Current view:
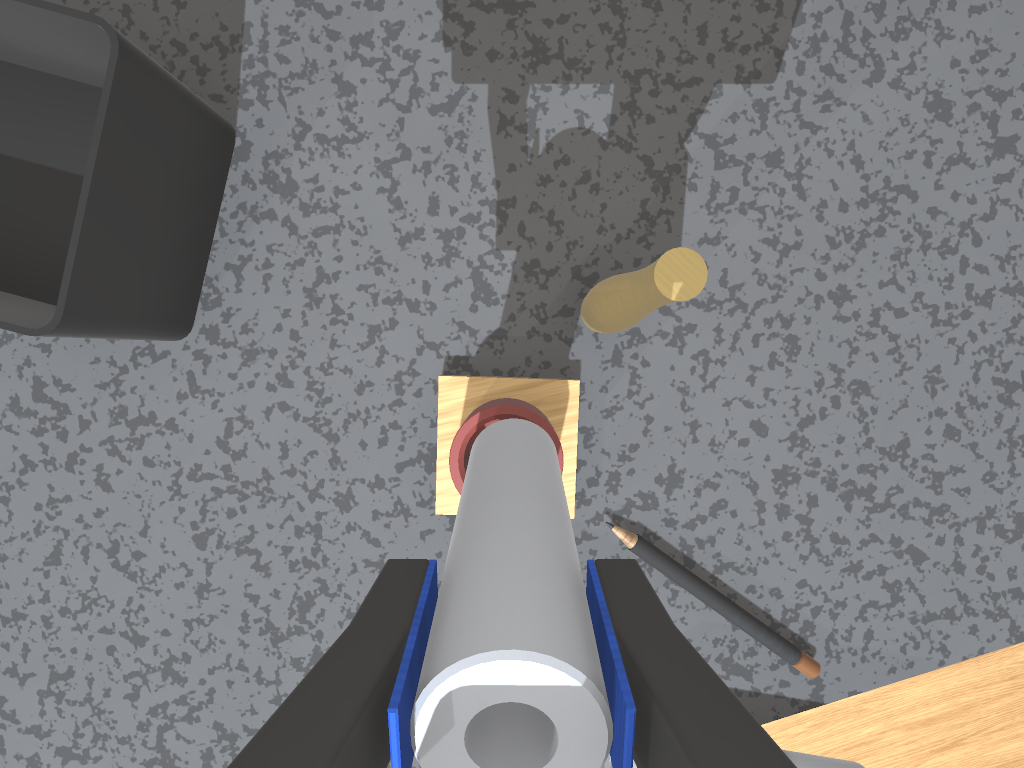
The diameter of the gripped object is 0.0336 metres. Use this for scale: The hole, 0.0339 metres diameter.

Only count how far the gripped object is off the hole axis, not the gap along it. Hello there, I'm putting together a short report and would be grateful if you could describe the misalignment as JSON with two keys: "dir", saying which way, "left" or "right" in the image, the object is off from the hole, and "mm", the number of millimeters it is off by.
{"dir": "right", "mm": 2.9}

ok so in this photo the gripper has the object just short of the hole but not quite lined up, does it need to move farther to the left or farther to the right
farther to the left

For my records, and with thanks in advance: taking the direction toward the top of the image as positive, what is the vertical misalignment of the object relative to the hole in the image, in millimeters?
+1.7 mm

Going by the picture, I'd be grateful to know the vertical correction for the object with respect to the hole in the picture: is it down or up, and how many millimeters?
Down, 1.7 mm

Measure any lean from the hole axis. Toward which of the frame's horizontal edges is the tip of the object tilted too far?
Toward the top edge

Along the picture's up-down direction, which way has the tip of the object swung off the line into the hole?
Upward

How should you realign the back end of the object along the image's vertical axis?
Tilt it up
